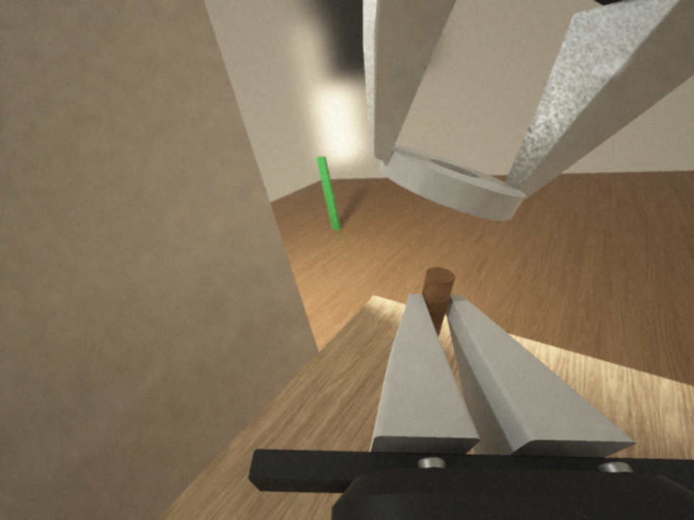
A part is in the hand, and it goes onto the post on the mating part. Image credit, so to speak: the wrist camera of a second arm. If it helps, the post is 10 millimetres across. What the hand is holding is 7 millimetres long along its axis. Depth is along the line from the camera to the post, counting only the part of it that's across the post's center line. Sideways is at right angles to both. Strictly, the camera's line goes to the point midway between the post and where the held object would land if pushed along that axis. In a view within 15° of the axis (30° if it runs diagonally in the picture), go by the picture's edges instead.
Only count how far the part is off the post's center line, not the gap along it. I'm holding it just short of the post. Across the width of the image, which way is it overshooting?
To the left.
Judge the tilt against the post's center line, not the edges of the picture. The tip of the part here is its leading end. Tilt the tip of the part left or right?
Right
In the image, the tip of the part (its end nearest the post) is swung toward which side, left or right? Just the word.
left
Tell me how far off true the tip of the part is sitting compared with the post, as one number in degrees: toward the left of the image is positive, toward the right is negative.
14°
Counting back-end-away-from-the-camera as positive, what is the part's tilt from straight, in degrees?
7 degrees
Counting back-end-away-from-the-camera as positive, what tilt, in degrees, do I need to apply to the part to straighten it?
-7 degrees
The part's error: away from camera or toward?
Away from the camera.
